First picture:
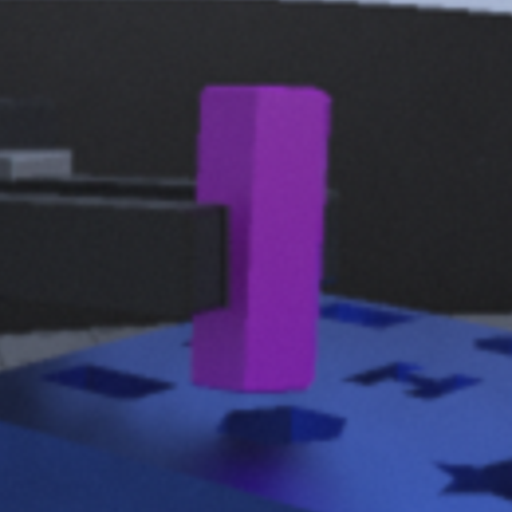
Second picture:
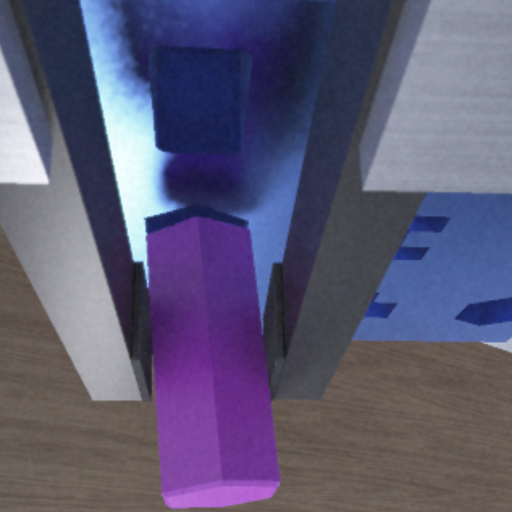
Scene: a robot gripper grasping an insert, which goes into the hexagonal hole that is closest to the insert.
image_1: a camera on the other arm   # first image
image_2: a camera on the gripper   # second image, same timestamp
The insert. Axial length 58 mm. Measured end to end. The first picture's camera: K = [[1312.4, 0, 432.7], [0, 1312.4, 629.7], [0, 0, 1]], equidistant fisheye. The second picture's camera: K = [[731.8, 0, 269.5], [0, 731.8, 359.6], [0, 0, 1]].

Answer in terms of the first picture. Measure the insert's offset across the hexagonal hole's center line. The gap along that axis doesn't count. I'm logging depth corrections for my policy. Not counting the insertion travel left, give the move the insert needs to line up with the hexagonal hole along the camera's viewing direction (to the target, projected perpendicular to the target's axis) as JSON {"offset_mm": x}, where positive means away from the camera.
{"offset_mm": -5.1}
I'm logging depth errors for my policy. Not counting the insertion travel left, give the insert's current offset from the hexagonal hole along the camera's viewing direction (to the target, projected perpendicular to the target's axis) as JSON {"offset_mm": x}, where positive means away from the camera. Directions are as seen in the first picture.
{"offset_mm": 5.1}
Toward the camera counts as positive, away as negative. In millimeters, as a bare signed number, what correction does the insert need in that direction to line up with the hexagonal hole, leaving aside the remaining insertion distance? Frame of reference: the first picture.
5.1
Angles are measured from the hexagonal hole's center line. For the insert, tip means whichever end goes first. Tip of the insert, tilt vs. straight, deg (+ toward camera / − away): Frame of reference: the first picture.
6°
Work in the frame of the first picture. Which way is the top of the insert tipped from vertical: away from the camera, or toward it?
away
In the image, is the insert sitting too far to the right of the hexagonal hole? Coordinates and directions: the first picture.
No
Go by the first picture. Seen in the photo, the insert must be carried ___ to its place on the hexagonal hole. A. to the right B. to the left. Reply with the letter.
A
